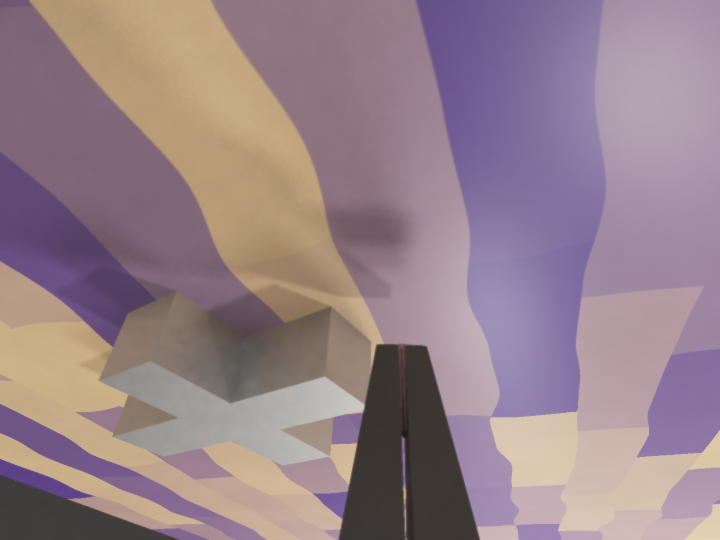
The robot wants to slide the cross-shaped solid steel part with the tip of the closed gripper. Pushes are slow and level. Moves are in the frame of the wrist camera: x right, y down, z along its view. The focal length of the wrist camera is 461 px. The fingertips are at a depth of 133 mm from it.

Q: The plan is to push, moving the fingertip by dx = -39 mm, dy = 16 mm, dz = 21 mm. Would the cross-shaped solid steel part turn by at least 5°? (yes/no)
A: no
